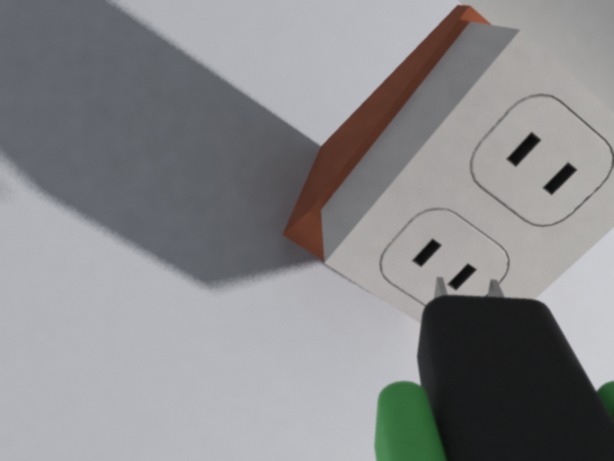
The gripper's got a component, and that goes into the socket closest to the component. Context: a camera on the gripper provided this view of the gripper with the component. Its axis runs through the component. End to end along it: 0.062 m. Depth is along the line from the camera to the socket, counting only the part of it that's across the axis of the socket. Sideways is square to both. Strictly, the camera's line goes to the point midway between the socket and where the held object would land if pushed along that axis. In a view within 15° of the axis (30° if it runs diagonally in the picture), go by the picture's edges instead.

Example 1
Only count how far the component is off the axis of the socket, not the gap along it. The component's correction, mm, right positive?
-1.8 mm

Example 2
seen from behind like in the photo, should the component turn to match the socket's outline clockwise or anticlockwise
clockwise

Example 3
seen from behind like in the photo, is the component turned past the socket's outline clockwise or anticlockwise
anticlockwise

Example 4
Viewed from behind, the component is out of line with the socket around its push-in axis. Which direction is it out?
Counterclockwise

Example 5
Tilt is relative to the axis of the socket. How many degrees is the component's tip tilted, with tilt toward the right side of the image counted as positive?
6°

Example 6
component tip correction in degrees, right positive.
-6
